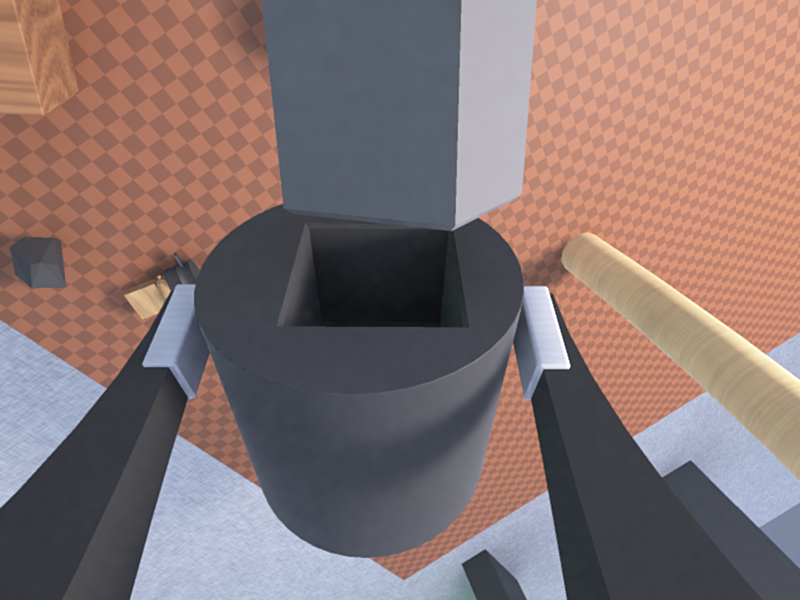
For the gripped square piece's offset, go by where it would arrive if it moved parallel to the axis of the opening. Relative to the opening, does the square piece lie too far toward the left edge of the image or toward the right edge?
It lies too far toward the right edge.
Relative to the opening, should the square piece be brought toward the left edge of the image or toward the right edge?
It should be brought toward the left edge.
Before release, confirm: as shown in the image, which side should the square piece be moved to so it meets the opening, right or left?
Left
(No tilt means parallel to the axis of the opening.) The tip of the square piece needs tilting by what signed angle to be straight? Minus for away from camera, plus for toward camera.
-20°
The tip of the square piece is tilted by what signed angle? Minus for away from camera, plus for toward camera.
+20°
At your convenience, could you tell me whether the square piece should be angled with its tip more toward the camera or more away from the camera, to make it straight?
Away
